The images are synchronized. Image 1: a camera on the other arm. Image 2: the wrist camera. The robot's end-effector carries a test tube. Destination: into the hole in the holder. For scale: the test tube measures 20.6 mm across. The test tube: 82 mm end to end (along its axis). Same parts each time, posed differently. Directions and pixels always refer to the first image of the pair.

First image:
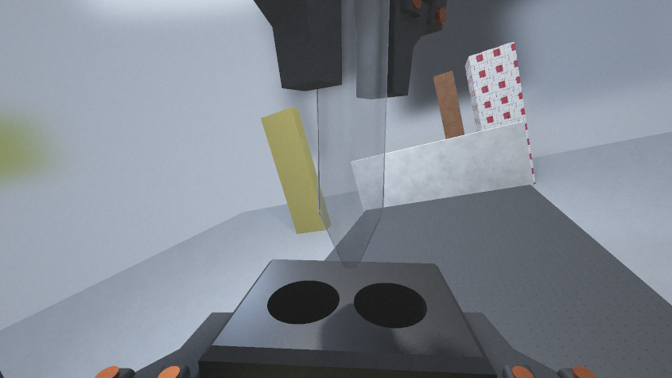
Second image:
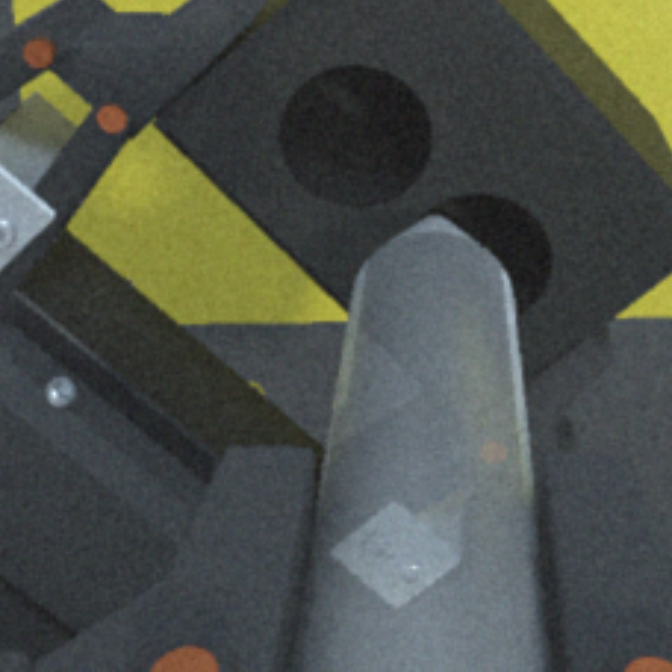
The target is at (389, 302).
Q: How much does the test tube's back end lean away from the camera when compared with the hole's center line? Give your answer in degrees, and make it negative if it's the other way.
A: 0

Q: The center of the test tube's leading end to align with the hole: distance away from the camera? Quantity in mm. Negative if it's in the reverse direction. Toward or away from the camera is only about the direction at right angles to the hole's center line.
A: -2

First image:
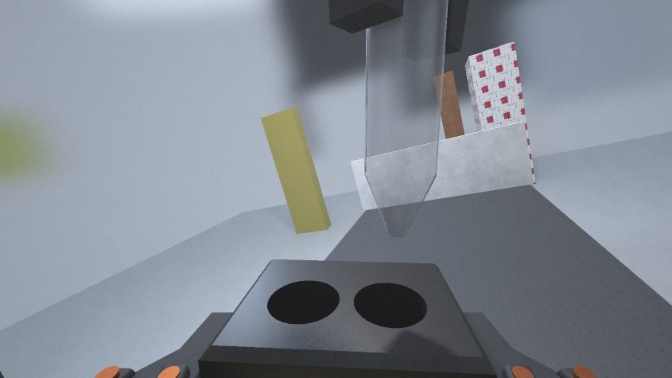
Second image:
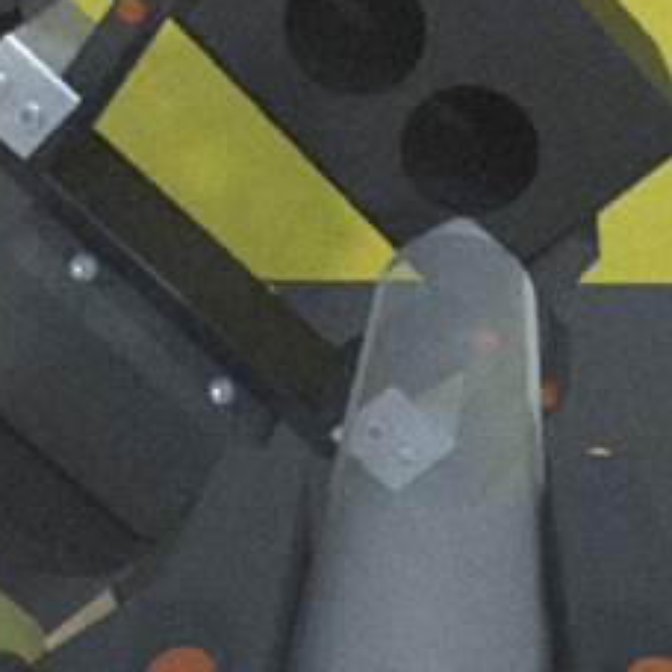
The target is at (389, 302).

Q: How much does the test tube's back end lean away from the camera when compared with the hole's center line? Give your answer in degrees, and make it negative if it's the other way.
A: 0

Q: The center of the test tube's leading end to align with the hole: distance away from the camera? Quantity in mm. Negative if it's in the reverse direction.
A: 1

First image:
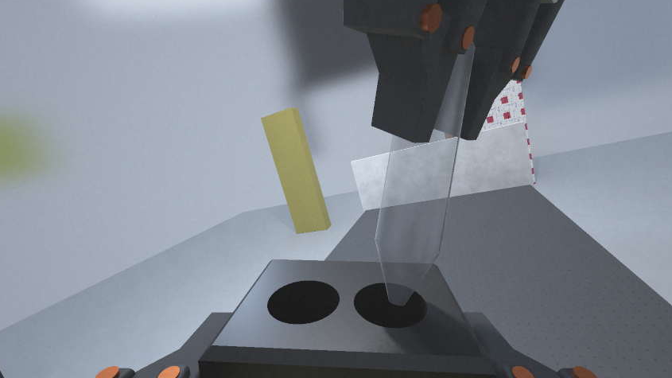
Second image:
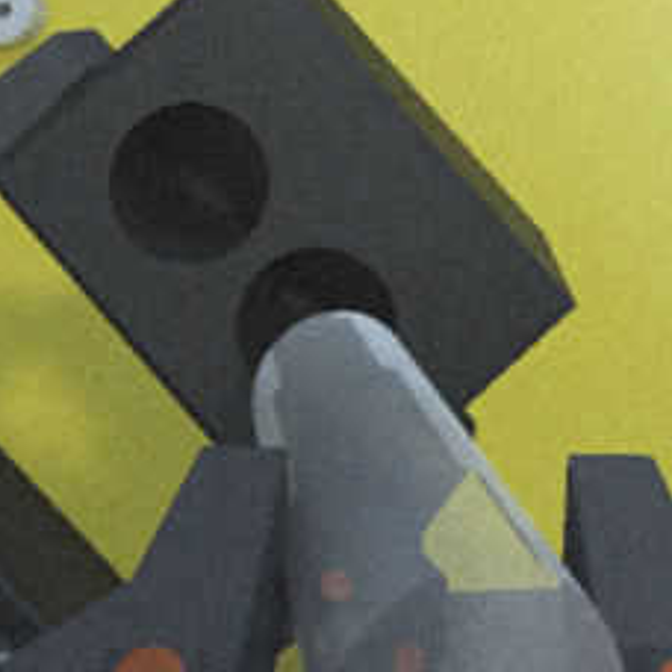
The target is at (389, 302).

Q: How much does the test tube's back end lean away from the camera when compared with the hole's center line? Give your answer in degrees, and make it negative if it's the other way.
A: 13

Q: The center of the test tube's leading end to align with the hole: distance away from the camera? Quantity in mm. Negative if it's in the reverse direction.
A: 2

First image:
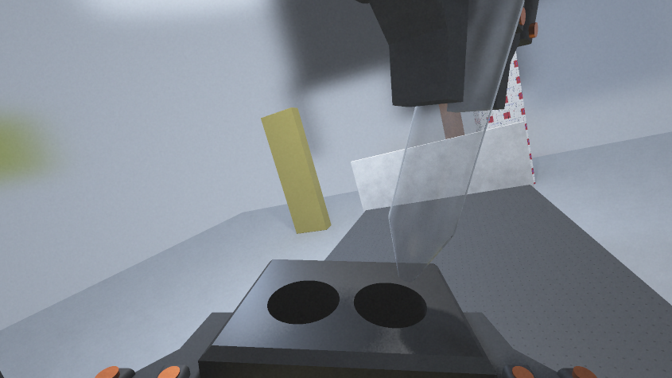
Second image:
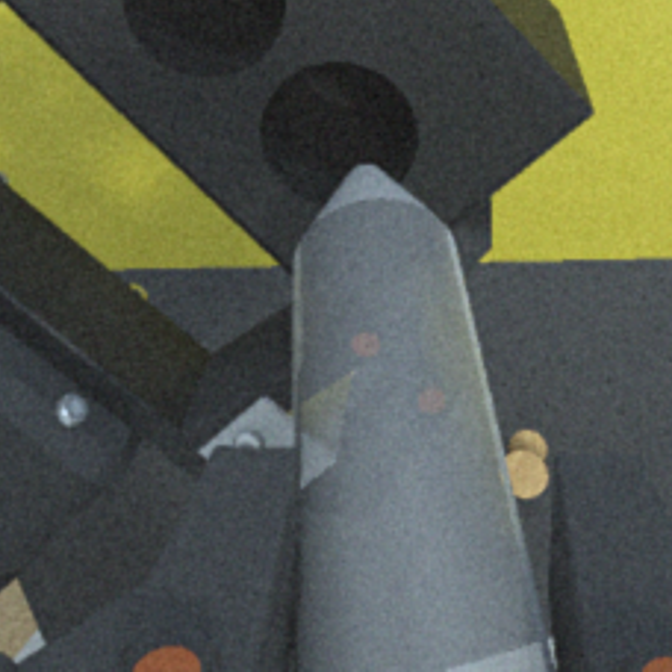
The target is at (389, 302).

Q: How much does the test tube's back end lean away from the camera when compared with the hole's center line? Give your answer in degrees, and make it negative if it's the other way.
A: 3

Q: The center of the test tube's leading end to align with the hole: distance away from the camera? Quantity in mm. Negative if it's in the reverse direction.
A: -2

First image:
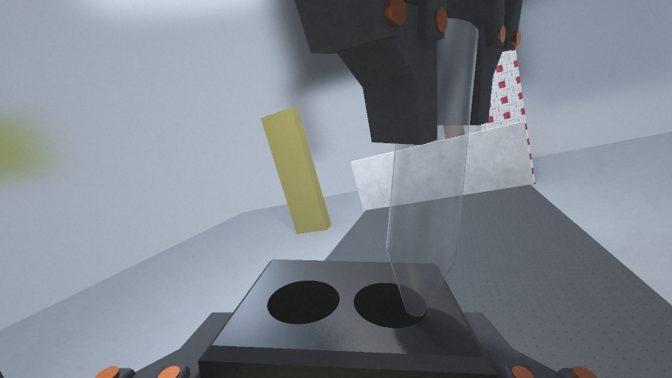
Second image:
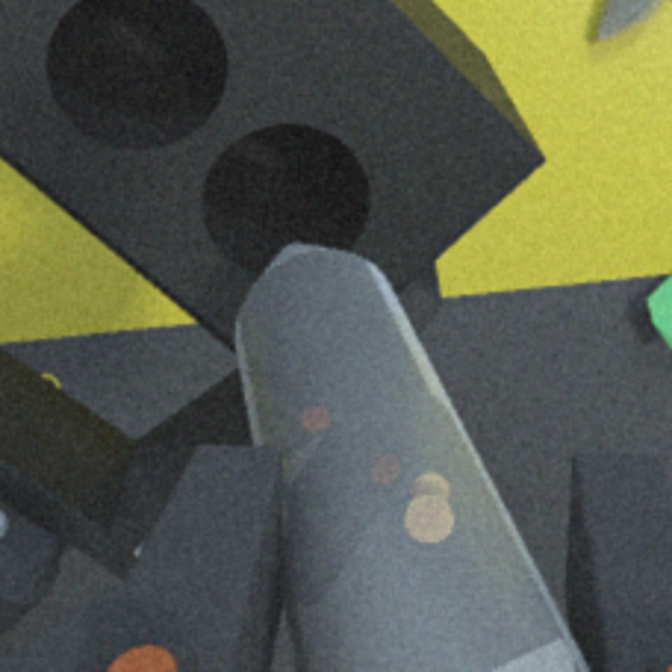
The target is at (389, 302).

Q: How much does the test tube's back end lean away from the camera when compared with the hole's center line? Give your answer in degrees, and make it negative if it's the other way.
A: 9

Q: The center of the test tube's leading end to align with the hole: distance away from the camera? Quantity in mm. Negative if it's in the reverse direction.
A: 4
